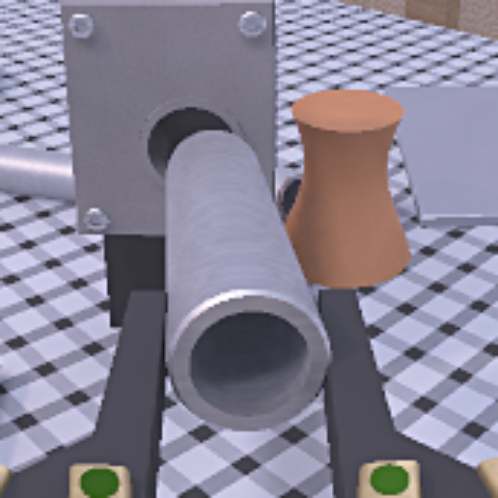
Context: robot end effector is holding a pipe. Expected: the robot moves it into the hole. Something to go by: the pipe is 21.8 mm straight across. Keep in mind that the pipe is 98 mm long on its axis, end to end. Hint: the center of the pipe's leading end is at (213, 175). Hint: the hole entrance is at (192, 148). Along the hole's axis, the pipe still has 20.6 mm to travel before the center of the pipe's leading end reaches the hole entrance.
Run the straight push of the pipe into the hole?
Not yet. Tilt the pipe's rear end 3.6° left and 11.5° farther from the camera, pivoting on its tip. Shift the pipe 6 mm left and 3 mm farther from the camera. Then slide it straight in.
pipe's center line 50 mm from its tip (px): (226, 245)
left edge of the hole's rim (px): (147, 143)
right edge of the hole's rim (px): (236, 153)
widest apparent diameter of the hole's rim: 89 px
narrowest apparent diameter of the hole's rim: 80 px
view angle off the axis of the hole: 24.7°
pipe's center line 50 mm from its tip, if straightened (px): (203, 292)
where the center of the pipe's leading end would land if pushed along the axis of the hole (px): (216, 139)
